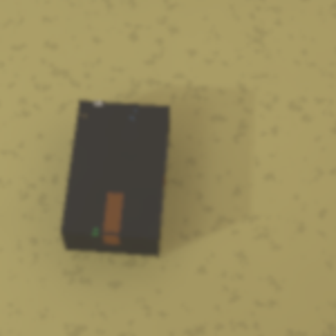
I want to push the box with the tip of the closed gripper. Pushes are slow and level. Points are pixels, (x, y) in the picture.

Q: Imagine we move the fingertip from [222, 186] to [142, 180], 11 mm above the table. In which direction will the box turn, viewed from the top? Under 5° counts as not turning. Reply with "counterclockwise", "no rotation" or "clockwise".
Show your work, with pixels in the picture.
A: In the picture, it goes mostly left.
The center of mass is at [118, 177].
The push's line passes through the center of mass.
Pushing left, through the center of mass, slides it with almost no turn.
Answer: no rotation
